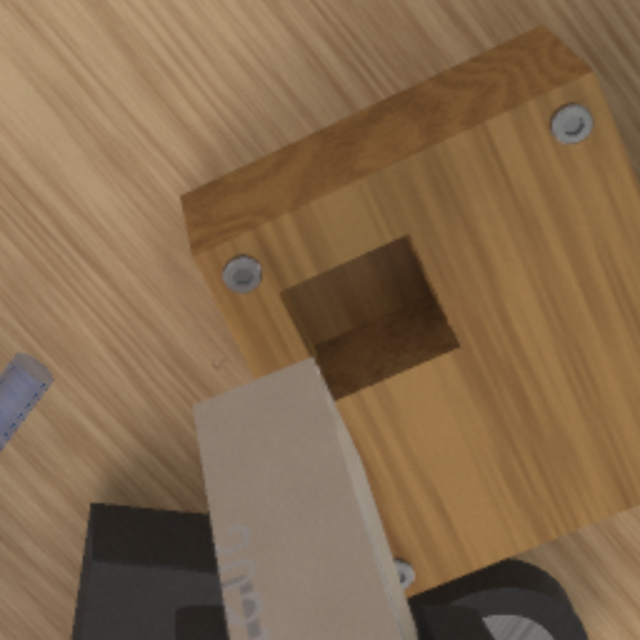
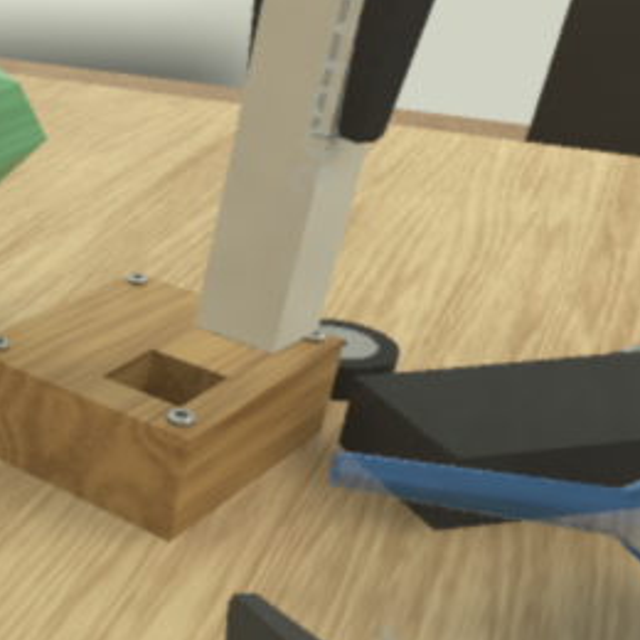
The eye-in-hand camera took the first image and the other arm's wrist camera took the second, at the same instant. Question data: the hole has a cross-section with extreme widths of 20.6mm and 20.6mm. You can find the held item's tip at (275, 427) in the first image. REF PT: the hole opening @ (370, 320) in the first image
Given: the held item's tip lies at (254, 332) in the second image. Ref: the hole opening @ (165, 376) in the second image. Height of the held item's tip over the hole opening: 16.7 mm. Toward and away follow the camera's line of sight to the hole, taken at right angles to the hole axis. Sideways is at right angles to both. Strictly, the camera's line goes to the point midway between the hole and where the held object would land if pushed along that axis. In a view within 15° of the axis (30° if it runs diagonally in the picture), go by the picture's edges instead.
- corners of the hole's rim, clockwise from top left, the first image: (278, 292), (409, 233), (460, 346), (333, 402)
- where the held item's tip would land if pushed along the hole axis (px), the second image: (239, 402)
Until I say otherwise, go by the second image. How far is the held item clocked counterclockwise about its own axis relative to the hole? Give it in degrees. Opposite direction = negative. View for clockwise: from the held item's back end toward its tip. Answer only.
-1
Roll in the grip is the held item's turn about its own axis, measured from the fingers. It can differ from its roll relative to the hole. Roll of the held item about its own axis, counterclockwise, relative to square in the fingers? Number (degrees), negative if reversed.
26
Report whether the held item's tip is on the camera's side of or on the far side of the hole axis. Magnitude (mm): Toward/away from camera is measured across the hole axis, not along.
7.0 mm to the camera's side
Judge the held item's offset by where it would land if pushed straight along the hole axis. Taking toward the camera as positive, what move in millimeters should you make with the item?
-7.0 mm
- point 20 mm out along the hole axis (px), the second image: (178, 295)
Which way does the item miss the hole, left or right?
right
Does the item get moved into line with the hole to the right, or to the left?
left
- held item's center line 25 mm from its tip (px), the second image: (282, 216)
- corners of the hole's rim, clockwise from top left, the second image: (101, 376), (151, 349), (229, 377), (180, 407)
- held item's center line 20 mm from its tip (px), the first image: (294, 505)
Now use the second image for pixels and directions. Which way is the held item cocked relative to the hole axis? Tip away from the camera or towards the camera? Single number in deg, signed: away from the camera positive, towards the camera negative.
-1
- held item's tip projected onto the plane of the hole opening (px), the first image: (262, 375)
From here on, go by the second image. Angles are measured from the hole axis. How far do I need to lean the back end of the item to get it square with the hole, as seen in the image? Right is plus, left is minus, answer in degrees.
-2°
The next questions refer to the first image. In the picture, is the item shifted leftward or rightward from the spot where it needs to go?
It's shifted leftward.
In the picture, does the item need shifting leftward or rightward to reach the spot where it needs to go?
It needs shifting rightward.
